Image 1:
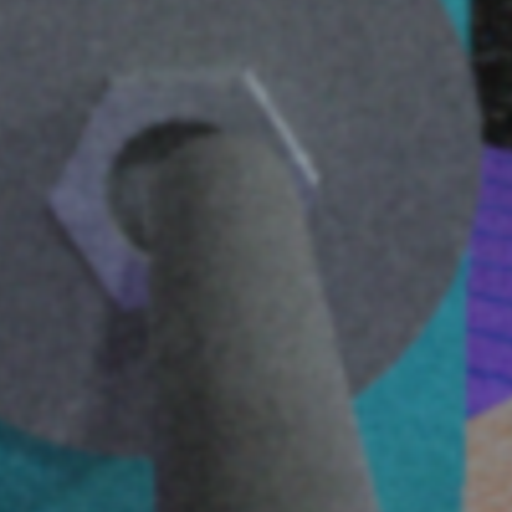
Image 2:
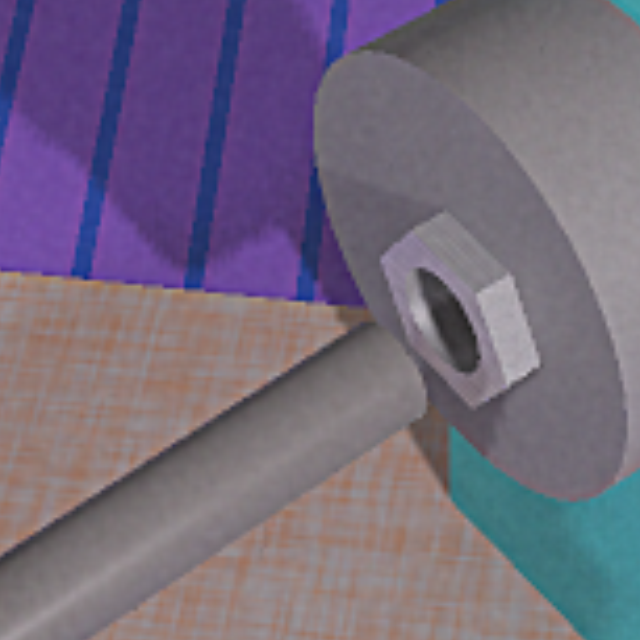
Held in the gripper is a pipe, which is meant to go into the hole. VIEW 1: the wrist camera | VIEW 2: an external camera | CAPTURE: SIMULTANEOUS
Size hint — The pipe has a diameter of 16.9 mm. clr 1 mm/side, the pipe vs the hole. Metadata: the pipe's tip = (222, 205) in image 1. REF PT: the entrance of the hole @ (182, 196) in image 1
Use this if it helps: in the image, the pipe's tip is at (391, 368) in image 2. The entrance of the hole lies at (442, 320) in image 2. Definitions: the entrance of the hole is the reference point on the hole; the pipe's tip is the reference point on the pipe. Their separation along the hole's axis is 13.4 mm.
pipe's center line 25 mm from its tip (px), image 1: (233, 286)
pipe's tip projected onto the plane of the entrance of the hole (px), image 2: (461, 327)
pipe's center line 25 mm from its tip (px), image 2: (260, 455)
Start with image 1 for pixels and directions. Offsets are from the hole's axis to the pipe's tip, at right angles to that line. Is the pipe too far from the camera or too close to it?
Too close to the camera, by 3.4 mm.
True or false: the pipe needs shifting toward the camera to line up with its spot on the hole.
False
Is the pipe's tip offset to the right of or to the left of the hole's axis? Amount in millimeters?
4.6 mm right
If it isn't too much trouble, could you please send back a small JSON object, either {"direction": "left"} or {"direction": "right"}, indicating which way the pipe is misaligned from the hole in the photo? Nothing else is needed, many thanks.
{"direction": "right"}
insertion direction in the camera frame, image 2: [0.74, -0.44, 0.51]
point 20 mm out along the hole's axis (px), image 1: (179, 252)
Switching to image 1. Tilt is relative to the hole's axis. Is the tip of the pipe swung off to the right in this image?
No.
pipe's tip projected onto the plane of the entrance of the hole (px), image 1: (222, 170)
